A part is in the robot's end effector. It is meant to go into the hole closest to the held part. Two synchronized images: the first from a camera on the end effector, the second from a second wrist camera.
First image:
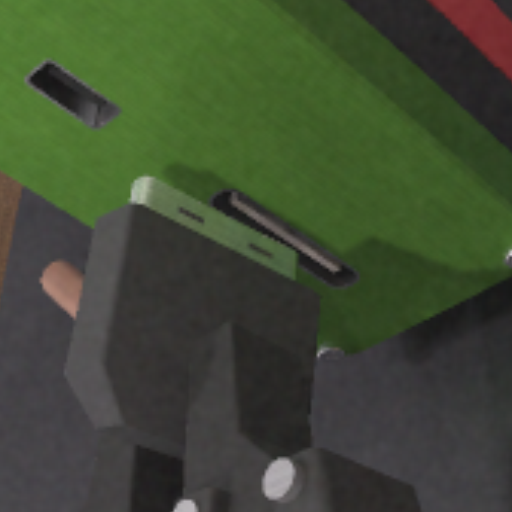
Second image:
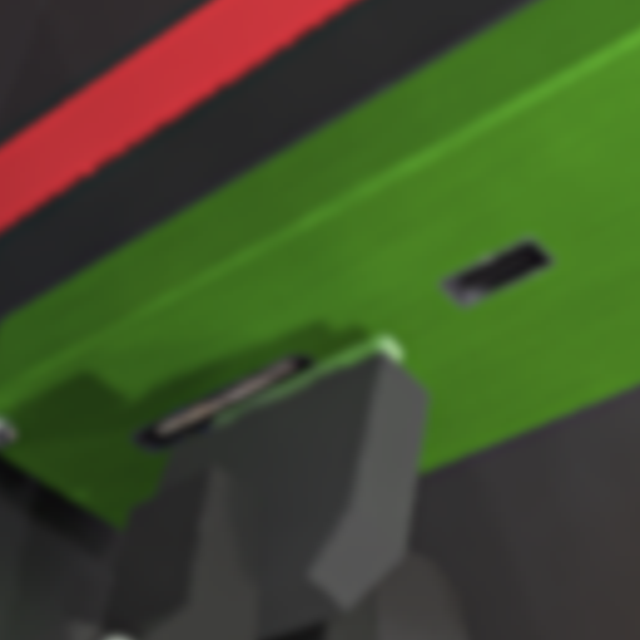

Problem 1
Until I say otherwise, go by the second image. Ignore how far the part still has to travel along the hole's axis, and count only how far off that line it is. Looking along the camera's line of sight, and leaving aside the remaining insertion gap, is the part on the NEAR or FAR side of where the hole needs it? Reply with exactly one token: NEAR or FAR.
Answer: NEAR
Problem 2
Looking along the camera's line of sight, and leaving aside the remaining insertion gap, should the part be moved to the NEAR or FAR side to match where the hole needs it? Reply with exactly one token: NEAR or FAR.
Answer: FAR
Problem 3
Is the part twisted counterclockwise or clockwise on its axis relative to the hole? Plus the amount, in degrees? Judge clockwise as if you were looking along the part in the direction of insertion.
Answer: 3 degrees counterclockwise
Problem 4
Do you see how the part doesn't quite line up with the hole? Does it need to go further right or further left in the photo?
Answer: It needs to go further left.
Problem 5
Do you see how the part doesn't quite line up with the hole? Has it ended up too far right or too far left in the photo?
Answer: It's ended up too far right.
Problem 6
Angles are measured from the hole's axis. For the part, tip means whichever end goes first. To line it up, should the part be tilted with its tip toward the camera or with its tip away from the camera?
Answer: Tilt it 7° with its tip toward the camera.
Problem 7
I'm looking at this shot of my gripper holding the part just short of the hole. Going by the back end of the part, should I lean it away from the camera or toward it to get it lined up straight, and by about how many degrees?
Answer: Away from the camera, 7°
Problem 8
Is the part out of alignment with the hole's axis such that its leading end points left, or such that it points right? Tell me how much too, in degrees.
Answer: 11 degrees right
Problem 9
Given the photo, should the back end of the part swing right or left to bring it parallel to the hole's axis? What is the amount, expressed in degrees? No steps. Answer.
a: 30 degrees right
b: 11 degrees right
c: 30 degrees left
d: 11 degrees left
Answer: b
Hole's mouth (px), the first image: (287, 241)
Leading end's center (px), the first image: (219, 219)
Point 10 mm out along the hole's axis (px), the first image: (289, 292)
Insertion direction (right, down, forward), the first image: [0.05, -0.66, 0.75]
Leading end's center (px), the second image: (303, 386)
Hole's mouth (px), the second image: (223, 405)
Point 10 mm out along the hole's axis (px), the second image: (218, 466)
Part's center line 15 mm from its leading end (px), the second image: (279, 474)
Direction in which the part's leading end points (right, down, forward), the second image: [0.24, -0.55, 0.80]
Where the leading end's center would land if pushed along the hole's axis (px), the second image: (303, 362)
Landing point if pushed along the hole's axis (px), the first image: (219, 199)
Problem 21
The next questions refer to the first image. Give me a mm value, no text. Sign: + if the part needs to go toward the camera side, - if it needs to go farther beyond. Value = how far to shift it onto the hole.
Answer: -10.3
